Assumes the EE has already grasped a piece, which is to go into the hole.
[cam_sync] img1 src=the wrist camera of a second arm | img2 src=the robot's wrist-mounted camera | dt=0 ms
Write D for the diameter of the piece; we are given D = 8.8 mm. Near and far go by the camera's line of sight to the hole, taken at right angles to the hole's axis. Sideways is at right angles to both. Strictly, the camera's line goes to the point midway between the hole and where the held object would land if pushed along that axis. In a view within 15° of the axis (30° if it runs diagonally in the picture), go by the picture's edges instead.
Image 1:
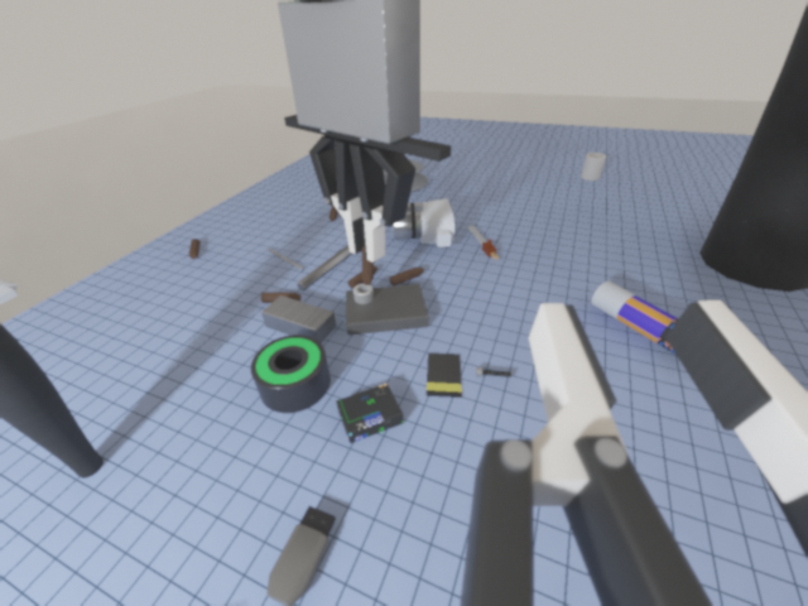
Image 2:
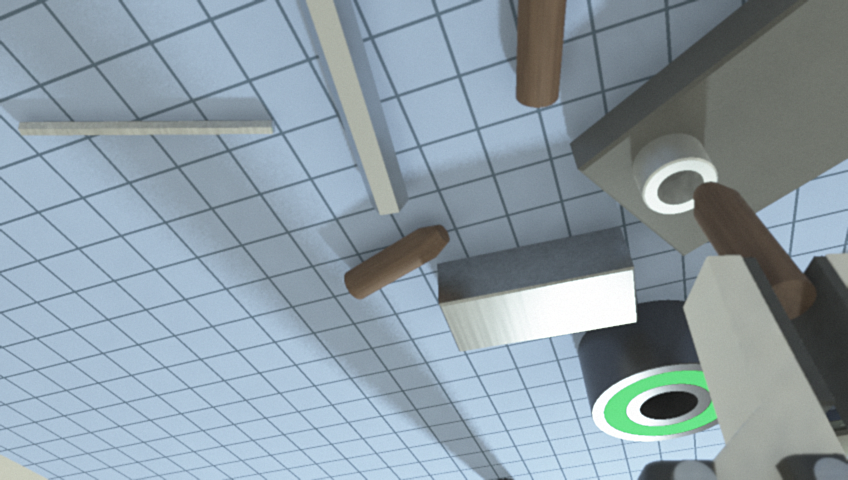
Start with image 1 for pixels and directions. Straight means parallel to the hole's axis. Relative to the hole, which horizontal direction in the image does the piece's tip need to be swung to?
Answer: Right

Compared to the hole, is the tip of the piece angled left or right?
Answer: Left.

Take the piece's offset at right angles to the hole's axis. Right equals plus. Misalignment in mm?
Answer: 3.9 mm

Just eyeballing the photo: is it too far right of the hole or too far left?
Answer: It's too far right.

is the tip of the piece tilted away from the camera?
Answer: no
